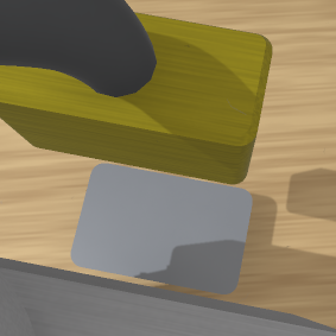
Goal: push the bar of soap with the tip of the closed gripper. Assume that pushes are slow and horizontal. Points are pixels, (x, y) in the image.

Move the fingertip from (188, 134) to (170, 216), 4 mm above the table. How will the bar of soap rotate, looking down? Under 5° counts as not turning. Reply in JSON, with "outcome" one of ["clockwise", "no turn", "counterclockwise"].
{"outcome": "no turn"}
